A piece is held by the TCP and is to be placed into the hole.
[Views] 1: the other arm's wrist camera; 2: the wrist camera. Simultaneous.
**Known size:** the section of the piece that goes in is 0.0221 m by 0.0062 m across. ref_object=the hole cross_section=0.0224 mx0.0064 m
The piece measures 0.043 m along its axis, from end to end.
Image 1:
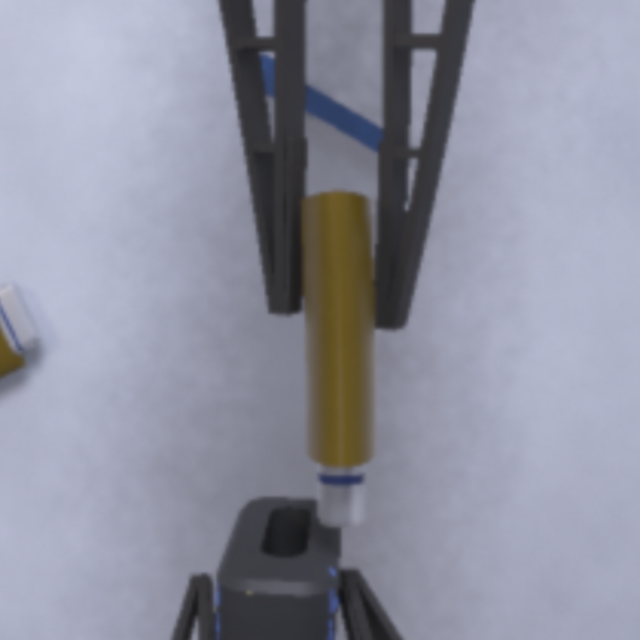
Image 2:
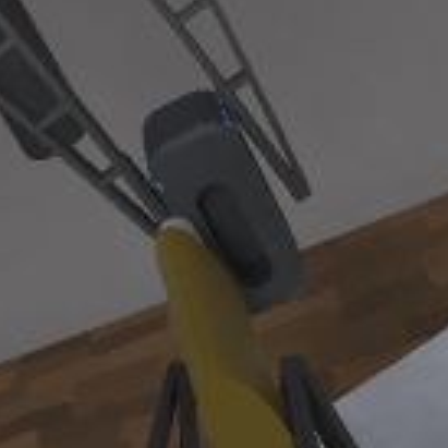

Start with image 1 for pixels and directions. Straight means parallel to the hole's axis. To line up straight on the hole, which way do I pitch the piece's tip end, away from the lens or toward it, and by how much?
Away from the lens, 5.9°
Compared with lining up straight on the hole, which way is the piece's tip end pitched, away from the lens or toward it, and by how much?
Toward the lens, 5.9°
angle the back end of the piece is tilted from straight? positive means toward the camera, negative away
-5.9°
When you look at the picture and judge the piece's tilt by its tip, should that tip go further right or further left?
The tip should go further left.
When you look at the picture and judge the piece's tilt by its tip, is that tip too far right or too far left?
The tip is too far right.
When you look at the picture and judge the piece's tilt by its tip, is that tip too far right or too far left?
The tip is too far right.
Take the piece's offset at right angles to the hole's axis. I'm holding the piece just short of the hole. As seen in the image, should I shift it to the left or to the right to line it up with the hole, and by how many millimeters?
To the left, 7.7 mm
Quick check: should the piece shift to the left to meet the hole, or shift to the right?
It should shift to the left.
